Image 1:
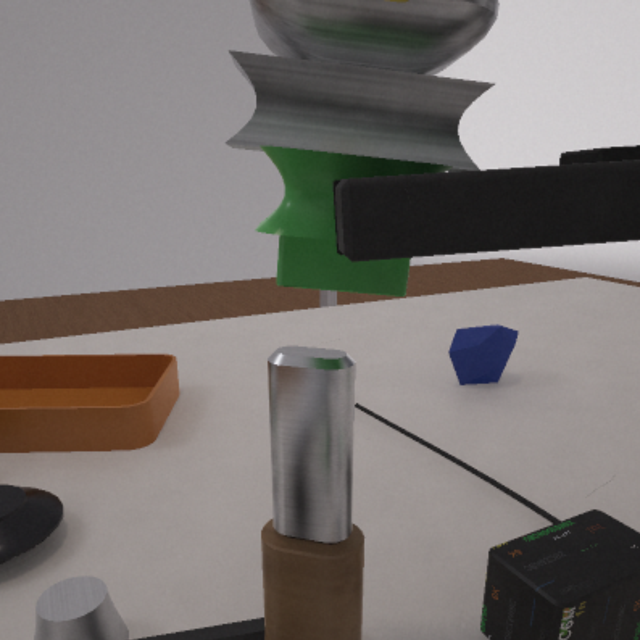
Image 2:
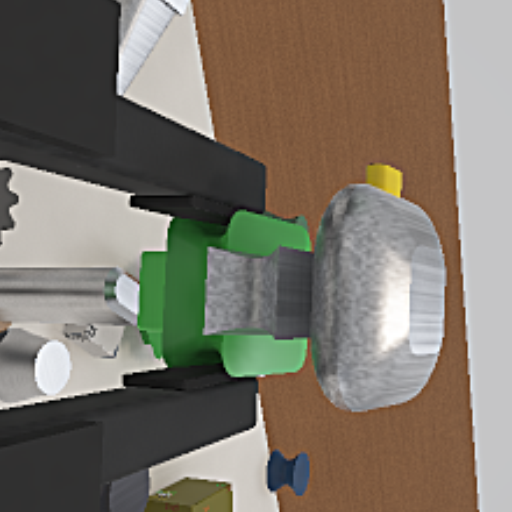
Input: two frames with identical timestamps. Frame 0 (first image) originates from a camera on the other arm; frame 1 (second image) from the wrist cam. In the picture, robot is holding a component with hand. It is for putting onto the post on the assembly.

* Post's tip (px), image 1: [311, 352]
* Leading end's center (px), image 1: [338, 284]
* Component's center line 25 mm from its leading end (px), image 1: [350, 168]
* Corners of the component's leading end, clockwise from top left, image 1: [277, 273], [392, 283], [406, 297], [275, 286]
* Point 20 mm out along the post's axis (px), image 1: [310, 267]
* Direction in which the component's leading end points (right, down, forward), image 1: [-0.10, 0.94, 0.32]
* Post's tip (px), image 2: [134, 297]
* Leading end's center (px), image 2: [175, 293]
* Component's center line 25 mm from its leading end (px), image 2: [263, 296]
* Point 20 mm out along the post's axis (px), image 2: [201, 297]
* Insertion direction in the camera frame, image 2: [-0.91, -0.01, 0.42]
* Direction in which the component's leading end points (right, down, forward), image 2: [-0.87, -0.02, 0.50]
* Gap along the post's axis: 16.1 mm
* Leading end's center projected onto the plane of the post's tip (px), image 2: [120, 292]
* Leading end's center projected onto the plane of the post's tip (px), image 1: [338, 352]

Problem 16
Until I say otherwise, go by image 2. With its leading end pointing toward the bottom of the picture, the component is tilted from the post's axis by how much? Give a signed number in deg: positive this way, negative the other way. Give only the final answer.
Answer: -1

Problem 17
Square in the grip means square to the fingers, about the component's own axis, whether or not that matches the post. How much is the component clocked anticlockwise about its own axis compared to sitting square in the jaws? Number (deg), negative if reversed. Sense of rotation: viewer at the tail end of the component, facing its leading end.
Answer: -1

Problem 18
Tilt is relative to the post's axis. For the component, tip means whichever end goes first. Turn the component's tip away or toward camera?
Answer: toward

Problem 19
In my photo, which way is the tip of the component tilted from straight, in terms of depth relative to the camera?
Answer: Away from the camera

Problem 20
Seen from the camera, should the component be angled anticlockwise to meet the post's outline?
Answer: No

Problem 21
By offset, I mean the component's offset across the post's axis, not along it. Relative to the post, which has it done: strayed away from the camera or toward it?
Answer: toward

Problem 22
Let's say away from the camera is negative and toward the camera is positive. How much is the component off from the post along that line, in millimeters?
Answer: +6.3 mm

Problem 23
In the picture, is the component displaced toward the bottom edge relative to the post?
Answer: No

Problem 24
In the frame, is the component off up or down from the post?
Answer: up
